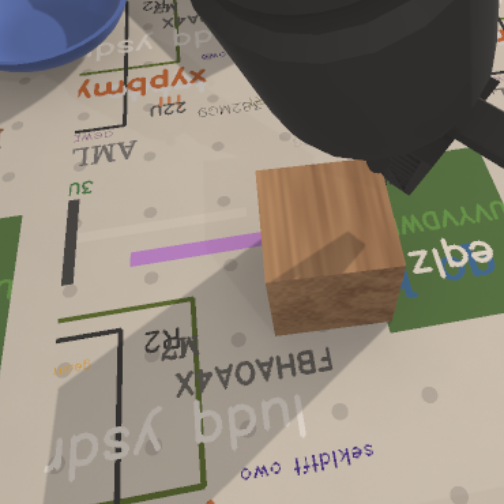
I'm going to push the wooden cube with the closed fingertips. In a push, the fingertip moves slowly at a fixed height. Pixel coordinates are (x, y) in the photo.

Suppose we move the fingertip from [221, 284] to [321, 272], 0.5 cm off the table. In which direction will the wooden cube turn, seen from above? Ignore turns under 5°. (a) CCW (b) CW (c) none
c
